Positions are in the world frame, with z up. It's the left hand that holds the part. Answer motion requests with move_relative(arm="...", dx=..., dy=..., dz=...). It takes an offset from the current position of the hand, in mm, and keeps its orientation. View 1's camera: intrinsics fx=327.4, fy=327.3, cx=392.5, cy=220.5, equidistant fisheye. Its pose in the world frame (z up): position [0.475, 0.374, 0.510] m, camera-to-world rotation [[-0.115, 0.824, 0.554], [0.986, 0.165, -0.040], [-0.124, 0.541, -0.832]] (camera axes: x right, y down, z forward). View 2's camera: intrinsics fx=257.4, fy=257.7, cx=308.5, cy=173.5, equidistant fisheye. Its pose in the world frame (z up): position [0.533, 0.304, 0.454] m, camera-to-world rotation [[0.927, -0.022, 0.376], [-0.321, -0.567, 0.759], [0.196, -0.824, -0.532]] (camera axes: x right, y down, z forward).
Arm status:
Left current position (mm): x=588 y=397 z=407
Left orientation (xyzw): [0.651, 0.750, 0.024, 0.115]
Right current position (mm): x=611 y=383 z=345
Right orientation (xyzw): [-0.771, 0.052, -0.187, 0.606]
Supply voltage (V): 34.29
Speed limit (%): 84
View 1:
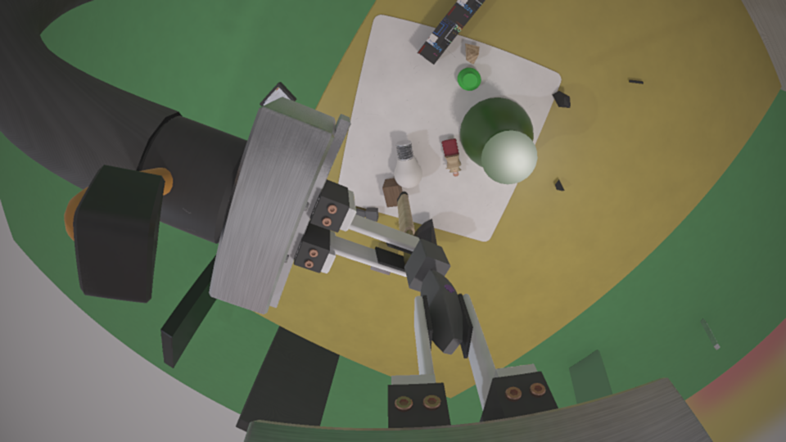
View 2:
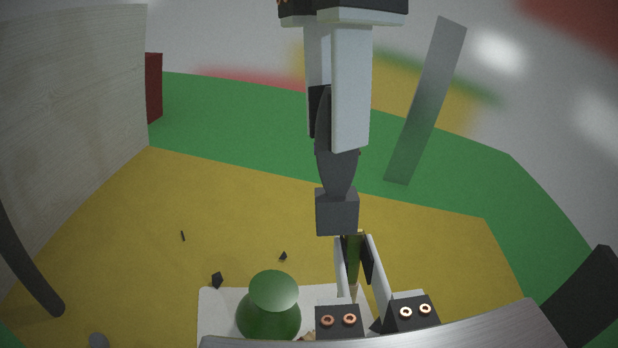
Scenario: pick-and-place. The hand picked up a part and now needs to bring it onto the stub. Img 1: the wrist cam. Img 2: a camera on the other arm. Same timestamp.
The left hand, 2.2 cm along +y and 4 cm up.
move_relative(arm="left", dx=0, dy=22, dz=40)
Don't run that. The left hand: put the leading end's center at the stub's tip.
move_relative(arm="left", dx=9, dy=-5, dz=1)
